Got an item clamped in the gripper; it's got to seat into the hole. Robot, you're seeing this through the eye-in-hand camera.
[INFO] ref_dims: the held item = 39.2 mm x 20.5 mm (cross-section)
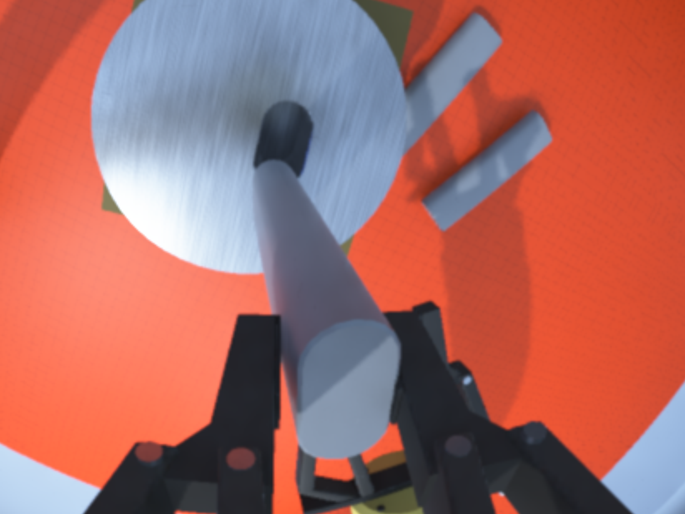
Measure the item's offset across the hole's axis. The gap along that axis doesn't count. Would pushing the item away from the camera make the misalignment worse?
Yes
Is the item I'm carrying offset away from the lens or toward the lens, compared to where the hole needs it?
It's offset away from the lens.
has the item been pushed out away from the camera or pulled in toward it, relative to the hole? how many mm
pushed out away from the camera, 24.6 mm
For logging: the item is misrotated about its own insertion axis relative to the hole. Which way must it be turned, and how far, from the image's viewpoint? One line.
clockwise 13 degrees
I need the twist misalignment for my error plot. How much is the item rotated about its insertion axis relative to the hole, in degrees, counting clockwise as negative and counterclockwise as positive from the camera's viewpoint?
13°
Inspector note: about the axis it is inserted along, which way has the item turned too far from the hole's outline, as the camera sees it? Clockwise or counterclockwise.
counterclockwise
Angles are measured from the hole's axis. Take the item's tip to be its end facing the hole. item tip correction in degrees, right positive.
4
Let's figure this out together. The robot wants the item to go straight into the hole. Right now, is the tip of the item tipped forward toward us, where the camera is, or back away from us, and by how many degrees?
Back away from us, 2 degrees.
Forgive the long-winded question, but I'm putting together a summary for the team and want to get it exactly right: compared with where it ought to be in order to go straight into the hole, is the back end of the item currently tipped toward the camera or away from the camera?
Toward
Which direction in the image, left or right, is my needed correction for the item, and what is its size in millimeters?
Right, 8.7 mm
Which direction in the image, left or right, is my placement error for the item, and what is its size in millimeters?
Left, 8.7 mm
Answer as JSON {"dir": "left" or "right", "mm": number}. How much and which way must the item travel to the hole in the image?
{"dir": "right", "mm": 8.7}
